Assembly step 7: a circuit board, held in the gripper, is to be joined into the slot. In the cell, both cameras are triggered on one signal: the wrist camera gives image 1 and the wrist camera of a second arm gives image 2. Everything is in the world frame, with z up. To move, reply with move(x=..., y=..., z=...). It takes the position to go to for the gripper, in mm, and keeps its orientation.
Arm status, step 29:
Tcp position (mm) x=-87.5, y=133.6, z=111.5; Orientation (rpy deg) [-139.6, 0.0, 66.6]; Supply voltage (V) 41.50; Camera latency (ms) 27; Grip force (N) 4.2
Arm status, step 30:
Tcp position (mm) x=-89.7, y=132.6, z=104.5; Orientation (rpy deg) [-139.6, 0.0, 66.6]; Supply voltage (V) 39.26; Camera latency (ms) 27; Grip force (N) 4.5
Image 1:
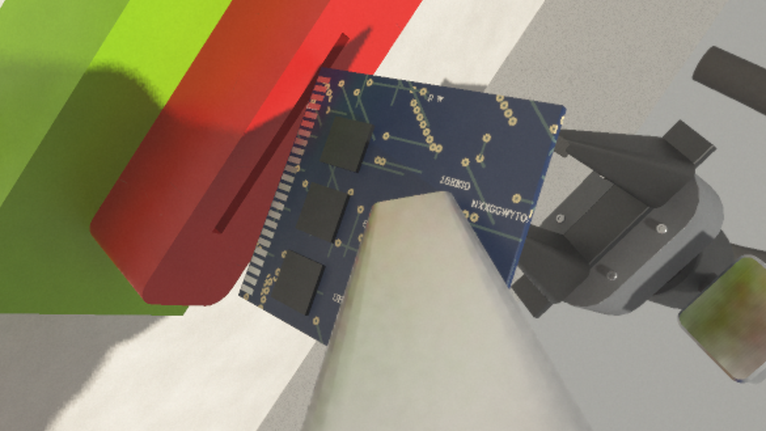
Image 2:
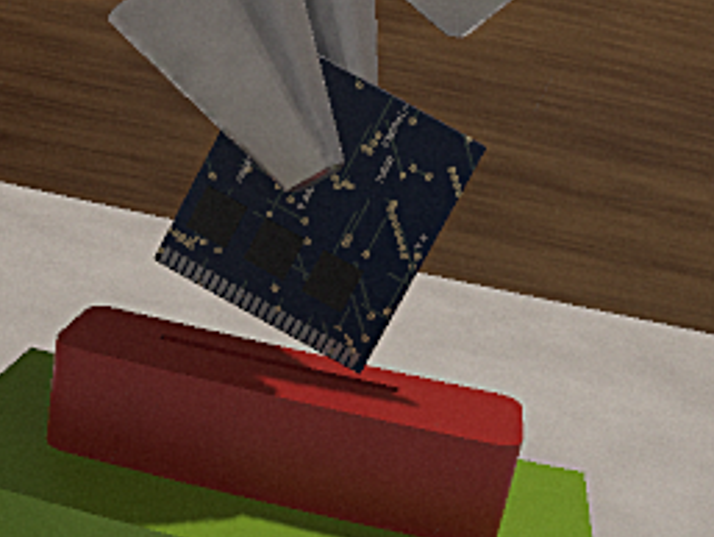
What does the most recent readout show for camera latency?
27 ms

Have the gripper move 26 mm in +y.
move(x=-89.7, y=158.6, z=104.5)

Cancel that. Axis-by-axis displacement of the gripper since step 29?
x=-2.2, y=-1.0, z=-7.0

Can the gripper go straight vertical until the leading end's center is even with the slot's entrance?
move(x=-89.7, y=132.6, z=96.0)
